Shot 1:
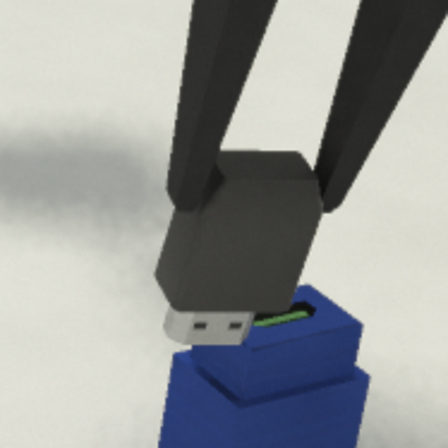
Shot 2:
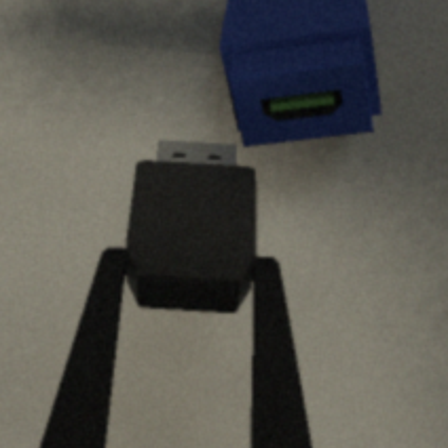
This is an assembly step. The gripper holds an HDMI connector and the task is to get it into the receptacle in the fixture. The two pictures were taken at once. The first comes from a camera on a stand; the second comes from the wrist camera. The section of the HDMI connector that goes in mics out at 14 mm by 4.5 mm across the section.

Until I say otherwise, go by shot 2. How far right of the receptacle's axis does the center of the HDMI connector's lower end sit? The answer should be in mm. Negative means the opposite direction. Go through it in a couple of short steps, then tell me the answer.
Tip at [197, 150], receptacle at [302, 106]
Gap along the axis ≈ 2.9 mm
Pushed straight in, it lands at [198, 142]
Its miss has a component of 100.2 px left
Scale that way ≈ 5.58 px/mm
Offset = 100.2 / 5.58 = 18.0 mm
=> -18.0
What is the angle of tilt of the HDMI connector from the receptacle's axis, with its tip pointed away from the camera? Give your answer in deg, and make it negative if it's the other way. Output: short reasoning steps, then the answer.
If it were straight, the HDMI connector would be seen about 32° from end-on
It's seen about 39° from end-on
Its rear end leans 39 - 32 = 7° away from the camera, so its tip points toward the camera
=> -7
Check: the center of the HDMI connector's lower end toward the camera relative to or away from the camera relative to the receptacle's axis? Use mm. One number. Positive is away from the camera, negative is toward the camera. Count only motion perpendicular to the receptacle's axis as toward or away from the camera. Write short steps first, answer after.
Shot 2: tip at [197, 150], receptacle at [302, 106]
Shot 1: tip at [206, 336], receptacle at [280, 314]
Let g be the gap along the axis, d the offset away from shot 2's camera, and s the offset to the right in shot 2
s ≈ -18.0 mm
In shot 2 it looks 8.1 mm out along the axis: 0.48 g + 0.87 d + 0.1 s = 8.1
In shot 1 it looks -6.0 mm out along the axis: 0.87 g - 0.43 d + 0.24 s = -6.0
Solving: g = 2.9 mm, d = 9.8 mm
=> +9.8
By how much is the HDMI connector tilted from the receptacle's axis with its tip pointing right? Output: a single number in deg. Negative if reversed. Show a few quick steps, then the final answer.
Tip at [197, 150]
30 mm back along its center line: [189, 271]
If it were straight, that would be at [178, 250]
The difference has a component of 11.8 px right
At about 6.4 px/mm, that's 11.8 / 6.4 = 1.8 mm
Its rear end leans asin(1.8 / 30) = 3° that way, so its tip points left
=> -3
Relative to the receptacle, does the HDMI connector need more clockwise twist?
No.
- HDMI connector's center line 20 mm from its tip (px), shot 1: [238, 240]
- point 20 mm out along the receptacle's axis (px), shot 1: [300, 212]
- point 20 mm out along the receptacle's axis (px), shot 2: [302, 165]
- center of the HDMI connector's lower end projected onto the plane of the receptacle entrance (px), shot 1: [203, 351]
